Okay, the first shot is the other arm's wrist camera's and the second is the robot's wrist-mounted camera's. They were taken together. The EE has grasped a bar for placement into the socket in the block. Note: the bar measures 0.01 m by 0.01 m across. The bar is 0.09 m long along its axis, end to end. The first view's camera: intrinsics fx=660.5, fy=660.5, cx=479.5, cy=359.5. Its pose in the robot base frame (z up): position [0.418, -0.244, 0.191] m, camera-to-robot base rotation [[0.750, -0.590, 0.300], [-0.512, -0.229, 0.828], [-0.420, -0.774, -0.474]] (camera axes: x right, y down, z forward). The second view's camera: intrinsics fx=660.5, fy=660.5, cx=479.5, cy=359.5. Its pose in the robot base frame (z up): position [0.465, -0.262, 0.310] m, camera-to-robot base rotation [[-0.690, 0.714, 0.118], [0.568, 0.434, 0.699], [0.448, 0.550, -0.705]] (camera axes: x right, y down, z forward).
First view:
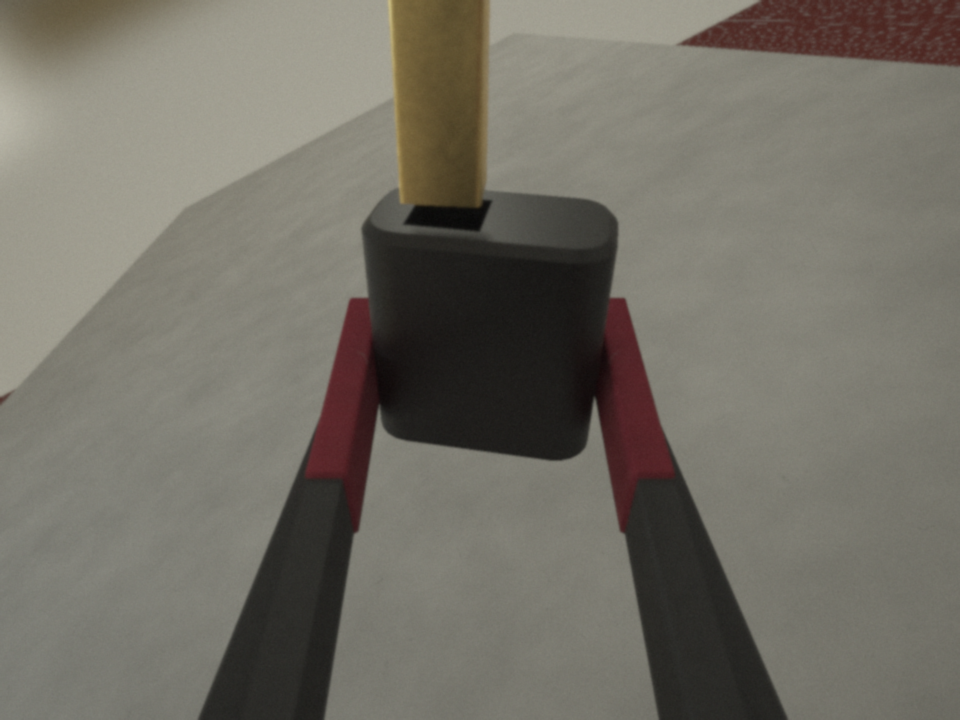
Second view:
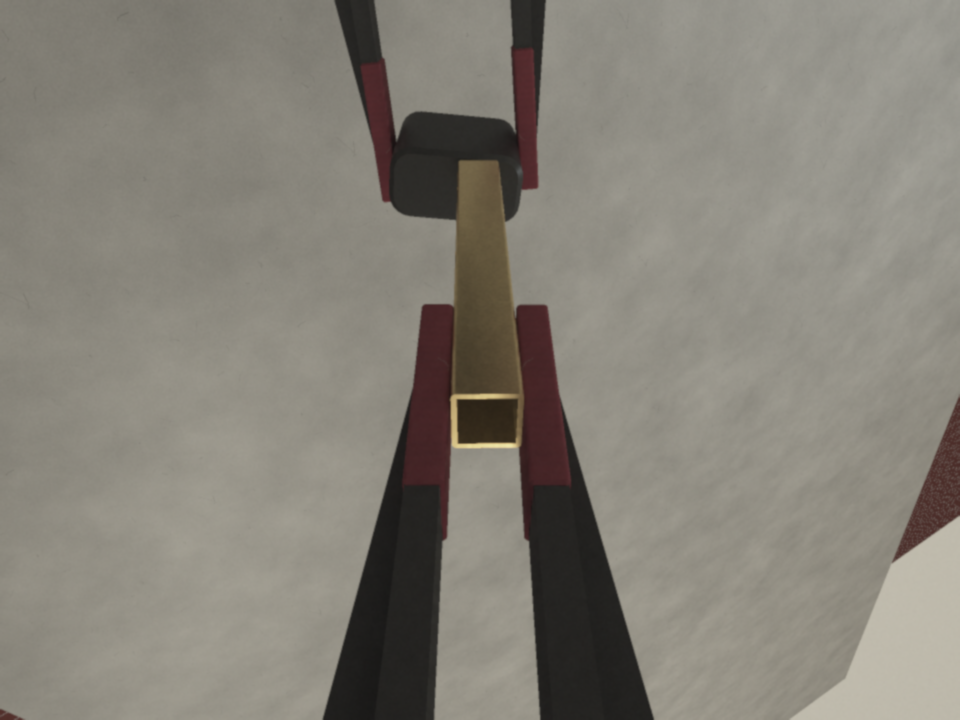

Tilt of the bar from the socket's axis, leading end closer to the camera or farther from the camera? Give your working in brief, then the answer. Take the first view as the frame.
Leading end at (445, 190)
10 mm back along its center line: (443, 109)
If it were straight, that would be at (443, 110)
The difference has a component of 0.9 px farther from the camera
At about 2.53 px/mm, that's 0.9 / 2.53 = 0.4 mm
Its back end leans asin(0.4 / 10) = 2° that way, so its leading end points closer to the camera
Answer: closer

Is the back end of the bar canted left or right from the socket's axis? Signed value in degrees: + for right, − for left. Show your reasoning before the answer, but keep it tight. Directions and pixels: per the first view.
Leading end at (445, 190)
10 mm back along its center line: (443, 109)
If it were straight, that would be at (443, 110)
The difference has a component of 0.0 px left
At about 8.44 px/mm, that's 0.0 / 8.44 = 0.0 mm
Its back end leans asin(0.0 / 10) = 0° that way
Answer: 0

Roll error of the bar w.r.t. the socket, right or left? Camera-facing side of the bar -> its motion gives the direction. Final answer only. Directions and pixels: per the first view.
right

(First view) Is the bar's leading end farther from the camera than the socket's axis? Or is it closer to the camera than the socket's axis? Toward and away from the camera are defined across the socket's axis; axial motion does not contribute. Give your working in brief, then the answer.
The first view: leading end at (445, 190), socket at (449, 212)
The second view: leading end at (478, 180), socket at (478, 188)
Let g be the gap along the axis, d the offset away from the first view's camera, and s the offset to the right in the first view
s ≈ -0.5 mm
In the first view it looks 2.7 mm out along the axis: 0.91 g + 0.41 d = 2.7
In the second view it looks -2.0 mm out along the axis: 0.34 g + 0.93 d + 0.1 s = -2.0
Solving: g = 4.7 mm, d = -3.8 mm
Answer: closer

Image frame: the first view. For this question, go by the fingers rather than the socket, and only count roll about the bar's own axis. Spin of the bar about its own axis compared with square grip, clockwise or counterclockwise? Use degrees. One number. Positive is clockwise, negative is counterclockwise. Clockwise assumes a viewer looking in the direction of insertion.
0
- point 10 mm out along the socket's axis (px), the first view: (448, 138)
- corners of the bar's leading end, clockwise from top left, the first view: (412, 175), (487, 178), (480, 207), (398, 203)
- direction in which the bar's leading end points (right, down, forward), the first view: [-0.01, 0.82, 0.57]
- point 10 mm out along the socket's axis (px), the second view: (478, 202)
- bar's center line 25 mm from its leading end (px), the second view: (479, 223)
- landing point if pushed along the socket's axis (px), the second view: (478, 174)
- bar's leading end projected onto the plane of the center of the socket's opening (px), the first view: (445, 224)
